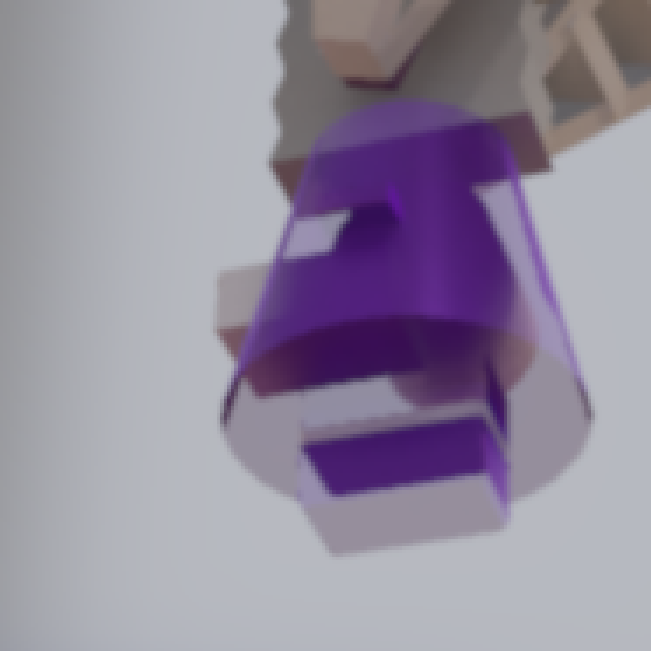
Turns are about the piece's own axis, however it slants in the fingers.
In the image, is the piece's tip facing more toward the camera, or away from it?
Toward
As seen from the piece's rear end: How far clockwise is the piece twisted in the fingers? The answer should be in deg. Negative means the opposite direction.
-5
